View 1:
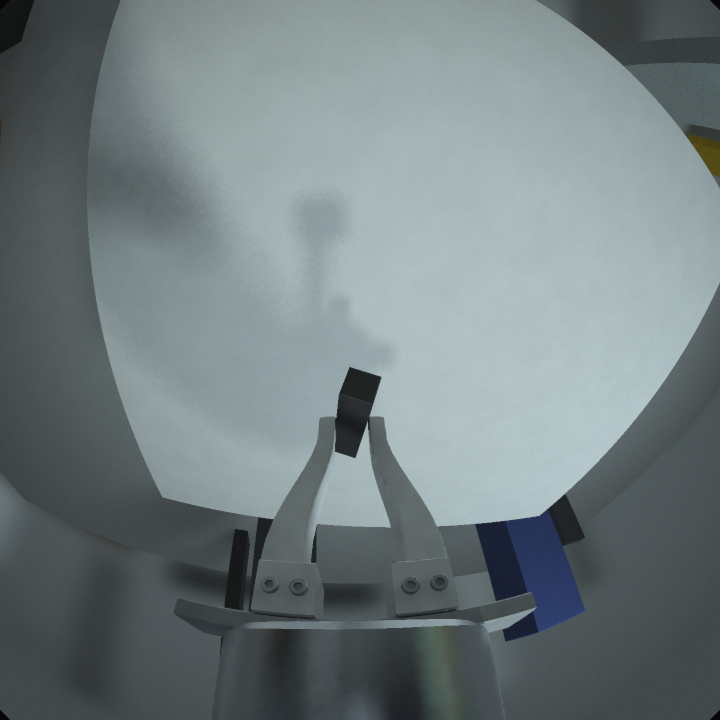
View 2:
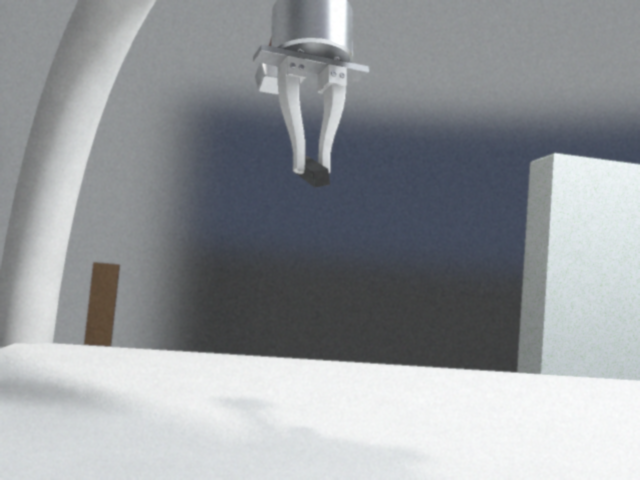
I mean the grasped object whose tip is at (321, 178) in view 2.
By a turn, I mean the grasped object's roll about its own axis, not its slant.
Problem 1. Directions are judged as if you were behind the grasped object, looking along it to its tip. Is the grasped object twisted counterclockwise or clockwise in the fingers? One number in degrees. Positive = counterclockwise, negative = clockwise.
-18

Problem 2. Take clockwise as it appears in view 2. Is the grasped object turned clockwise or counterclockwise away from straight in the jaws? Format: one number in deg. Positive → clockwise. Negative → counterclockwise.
-18

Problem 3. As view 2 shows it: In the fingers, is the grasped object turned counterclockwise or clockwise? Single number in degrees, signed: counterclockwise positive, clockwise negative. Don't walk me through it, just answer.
18
